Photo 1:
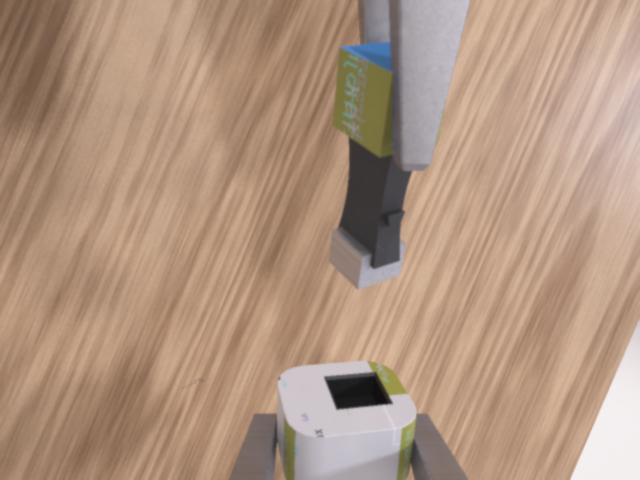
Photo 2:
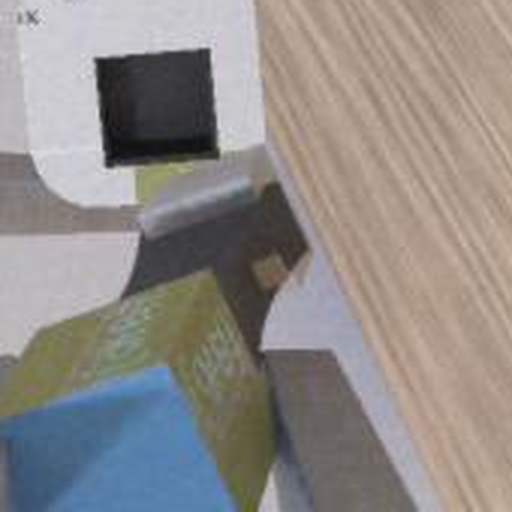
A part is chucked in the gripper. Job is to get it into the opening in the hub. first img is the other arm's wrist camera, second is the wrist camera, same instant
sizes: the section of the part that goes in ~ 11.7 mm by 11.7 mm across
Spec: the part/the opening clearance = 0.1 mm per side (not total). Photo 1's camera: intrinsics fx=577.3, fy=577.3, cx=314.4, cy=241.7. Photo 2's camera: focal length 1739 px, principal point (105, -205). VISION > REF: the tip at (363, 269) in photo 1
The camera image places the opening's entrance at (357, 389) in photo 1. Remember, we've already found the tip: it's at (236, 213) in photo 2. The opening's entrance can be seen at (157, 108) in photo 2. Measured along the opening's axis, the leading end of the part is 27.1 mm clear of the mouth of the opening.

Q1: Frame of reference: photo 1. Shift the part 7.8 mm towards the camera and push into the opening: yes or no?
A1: No. Tilt the part's rear end 4° left and 13° away from the camera, pivoting on its tip. Twist it 21° clockwise, as seen from its rear end. Then make that move, and guide it straight in.

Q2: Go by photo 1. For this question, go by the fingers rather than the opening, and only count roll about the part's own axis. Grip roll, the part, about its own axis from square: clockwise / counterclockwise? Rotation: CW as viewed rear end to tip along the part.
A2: Counterclockwise

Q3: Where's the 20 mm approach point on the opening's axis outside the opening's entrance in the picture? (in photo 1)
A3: (362, 313)

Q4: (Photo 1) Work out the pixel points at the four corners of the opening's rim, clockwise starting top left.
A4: (326, 377), (374, 373), (389, 402), (338, 407)

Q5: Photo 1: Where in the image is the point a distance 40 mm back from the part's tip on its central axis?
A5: (388, 101)

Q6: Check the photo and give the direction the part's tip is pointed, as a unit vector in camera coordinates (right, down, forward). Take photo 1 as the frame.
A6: [-0.07, 0.83, 0.55]

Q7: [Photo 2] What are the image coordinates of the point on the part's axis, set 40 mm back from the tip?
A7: (138, 420)

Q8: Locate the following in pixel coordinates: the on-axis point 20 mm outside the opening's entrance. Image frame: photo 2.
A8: (158, 173)

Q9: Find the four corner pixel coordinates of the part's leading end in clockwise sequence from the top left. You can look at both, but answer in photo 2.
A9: (162, 181), (262, 144), (311, 245), (210, 281)

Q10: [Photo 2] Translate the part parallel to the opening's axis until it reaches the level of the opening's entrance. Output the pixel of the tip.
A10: (224, 119)

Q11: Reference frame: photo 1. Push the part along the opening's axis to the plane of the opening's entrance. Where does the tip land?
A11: (356, 371)

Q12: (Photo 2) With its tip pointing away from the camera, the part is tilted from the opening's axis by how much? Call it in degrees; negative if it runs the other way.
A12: 0
